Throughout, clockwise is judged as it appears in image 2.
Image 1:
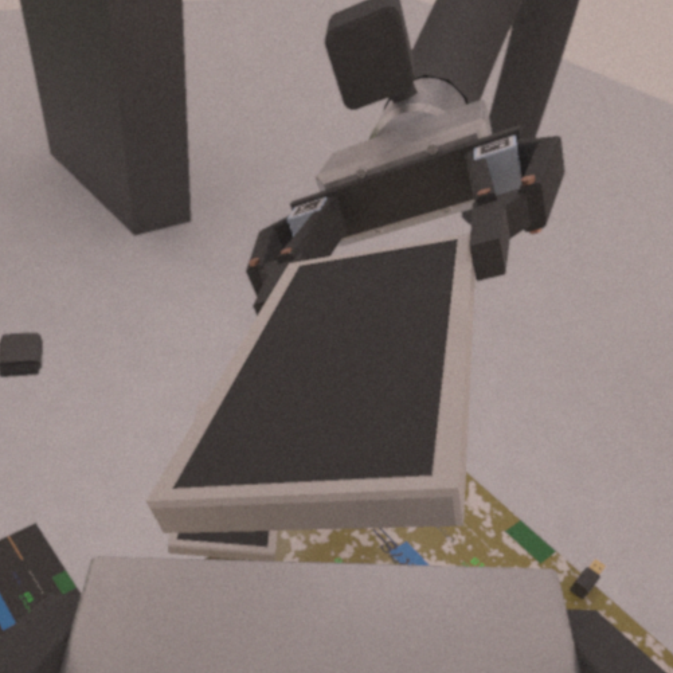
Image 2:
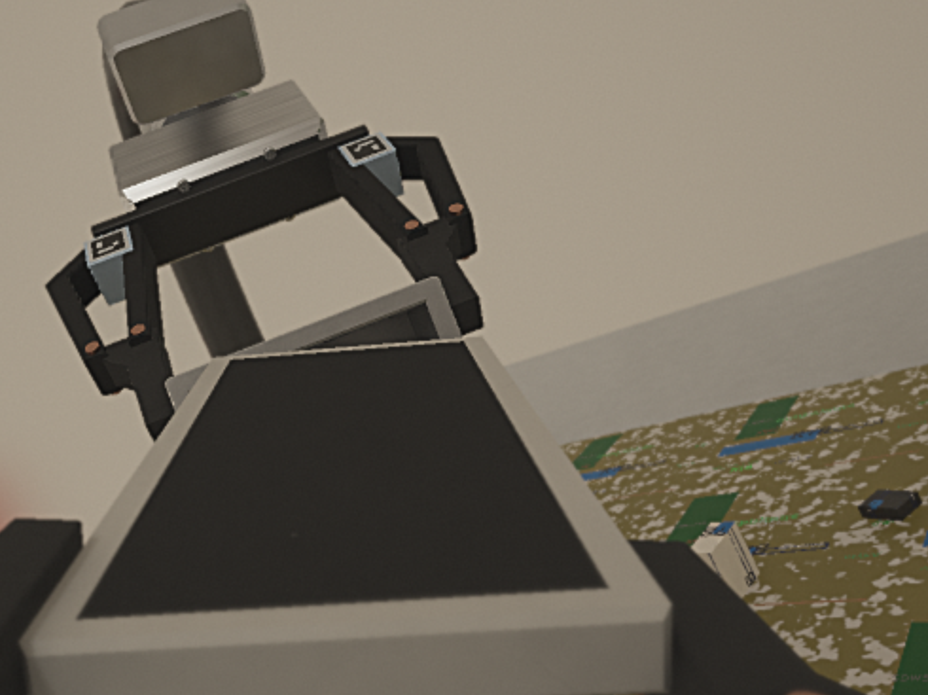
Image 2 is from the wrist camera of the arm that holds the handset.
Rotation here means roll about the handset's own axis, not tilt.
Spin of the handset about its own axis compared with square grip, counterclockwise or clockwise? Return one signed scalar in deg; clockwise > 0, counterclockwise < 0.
-6
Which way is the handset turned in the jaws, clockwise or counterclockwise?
counterclockwise
